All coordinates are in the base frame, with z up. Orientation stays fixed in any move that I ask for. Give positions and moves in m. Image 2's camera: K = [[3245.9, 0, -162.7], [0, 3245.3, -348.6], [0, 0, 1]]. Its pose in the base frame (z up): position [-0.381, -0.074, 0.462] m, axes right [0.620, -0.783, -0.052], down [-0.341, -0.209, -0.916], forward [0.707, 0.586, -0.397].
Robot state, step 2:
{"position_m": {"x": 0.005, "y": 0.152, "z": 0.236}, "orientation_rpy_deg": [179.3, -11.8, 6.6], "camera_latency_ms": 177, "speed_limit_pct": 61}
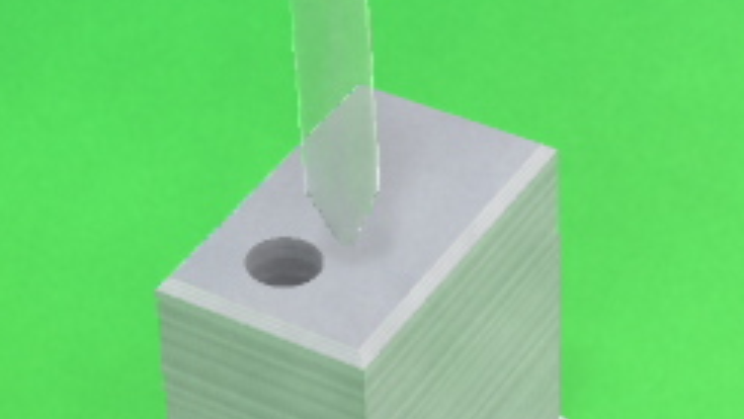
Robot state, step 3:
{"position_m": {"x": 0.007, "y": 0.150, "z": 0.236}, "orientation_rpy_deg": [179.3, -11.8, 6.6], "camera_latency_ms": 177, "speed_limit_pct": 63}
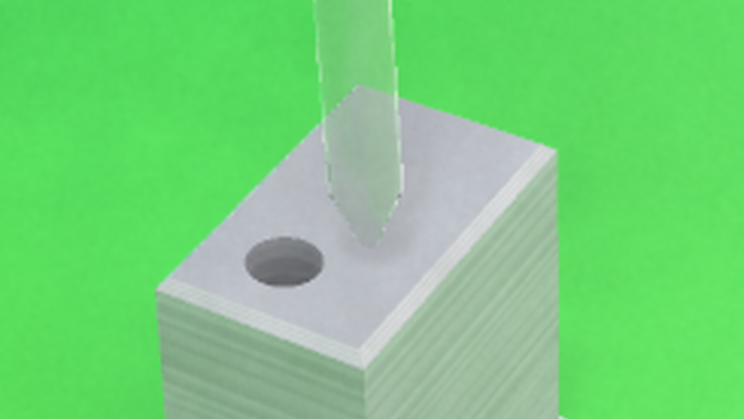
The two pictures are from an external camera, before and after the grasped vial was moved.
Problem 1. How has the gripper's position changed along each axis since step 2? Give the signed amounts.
{"x": 0.002, "y": -0.002, "z": 0.000}
